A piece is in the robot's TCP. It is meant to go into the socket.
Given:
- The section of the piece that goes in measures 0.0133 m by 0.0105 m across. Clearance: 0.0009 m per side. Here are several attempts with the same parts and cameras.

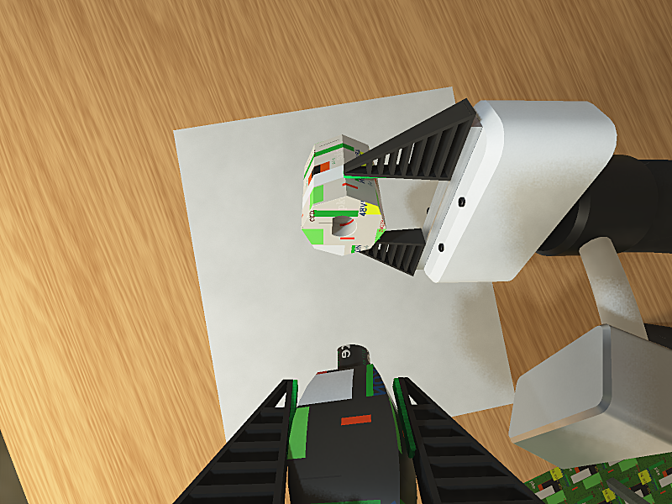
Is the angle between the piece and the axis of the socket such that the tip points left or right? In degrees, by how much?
Right, 1°

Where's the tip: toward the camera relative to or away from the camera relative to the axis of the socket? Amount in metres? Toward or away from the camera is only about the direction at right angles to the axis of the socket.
Toward, 0.0017 m

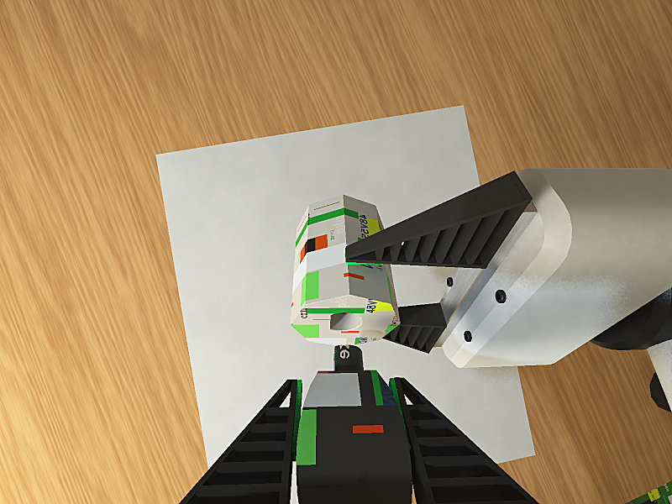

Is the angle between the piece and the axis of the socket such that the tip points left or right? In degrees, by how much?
0°

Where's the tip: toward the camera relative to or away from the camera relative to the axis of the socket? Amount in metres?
0.0000 m

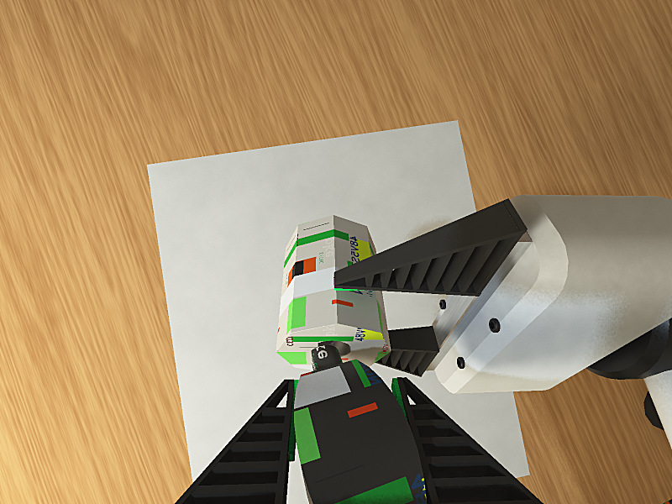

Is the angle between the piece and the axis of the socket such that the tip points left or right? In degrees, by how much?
Left, 15°

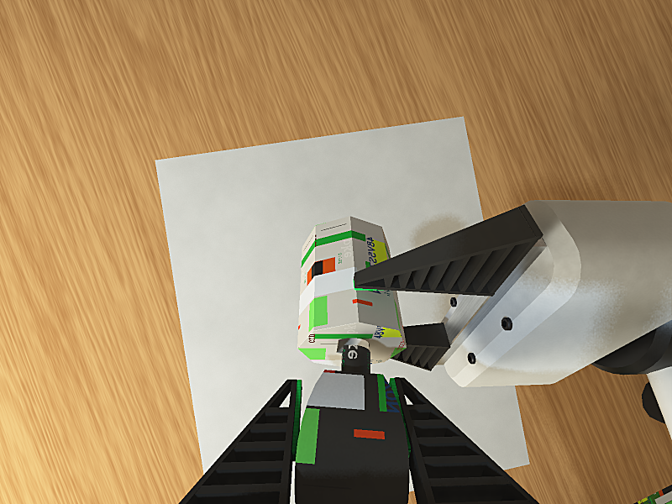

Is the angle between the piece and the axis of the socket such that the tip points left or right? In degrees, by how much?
Right, 6°

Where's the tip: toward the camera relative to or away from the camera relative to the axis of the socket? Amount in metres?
Toward, 0.0068 m

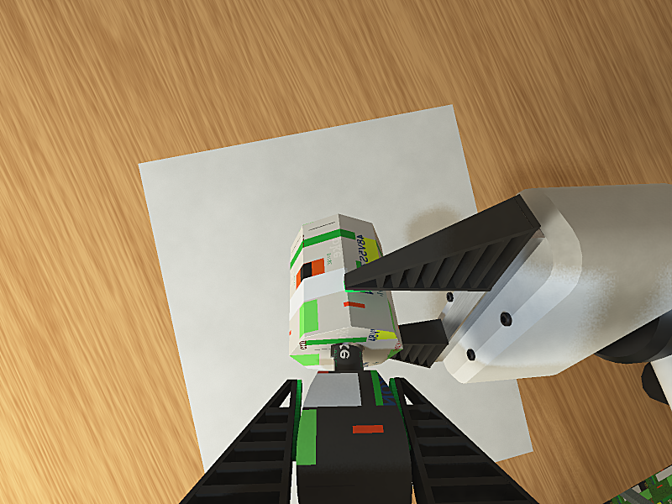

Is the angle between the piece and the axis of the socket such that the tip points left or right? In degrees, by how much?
Right, 3°

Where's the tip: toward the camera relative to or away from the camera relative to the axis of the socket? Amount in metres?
Toward, 0.0021 m

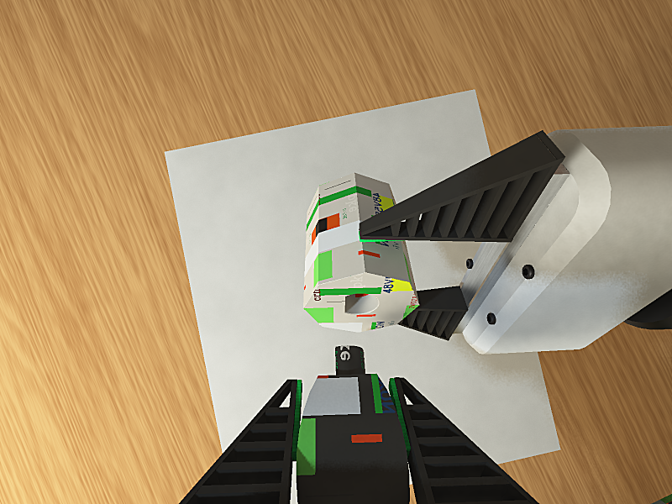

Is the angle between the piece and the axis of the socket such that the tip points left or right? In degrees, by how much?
0°

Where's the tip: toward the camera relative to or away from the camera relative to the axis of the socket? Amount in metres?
Away, 0.0083 m

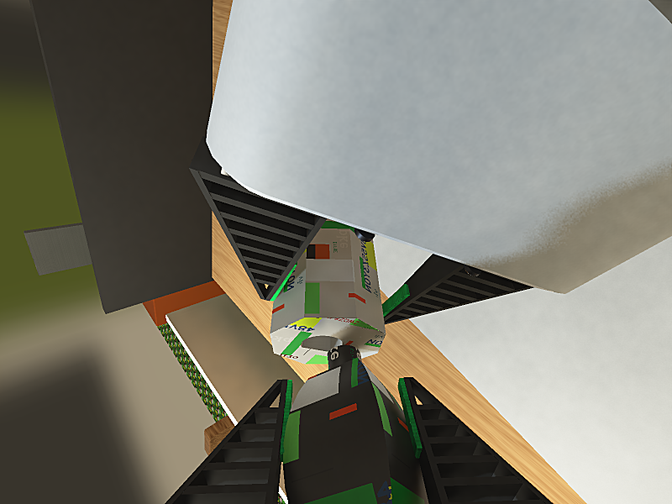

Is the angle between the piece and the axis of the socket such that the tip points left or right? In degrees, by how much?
Left, 4°

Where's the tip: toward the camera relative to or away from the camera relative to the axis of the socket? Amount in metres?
Away, 0.0041 m

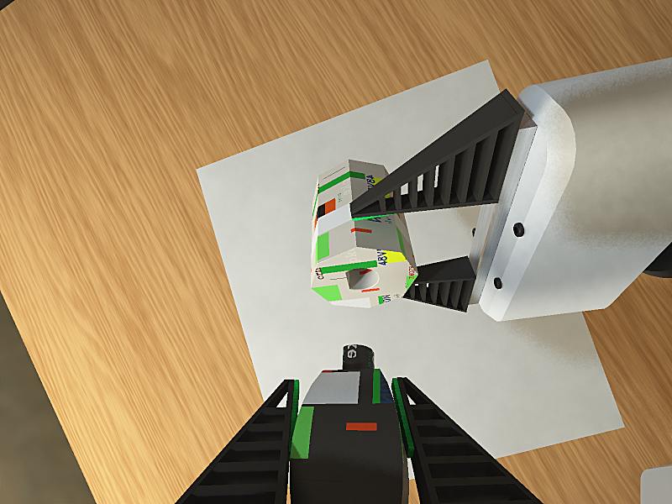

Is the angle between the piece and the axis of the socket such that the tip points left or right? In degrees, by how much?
Right, 5°

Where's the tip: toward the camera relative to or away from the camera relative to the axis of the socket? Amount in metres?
Away, 0.0087 m
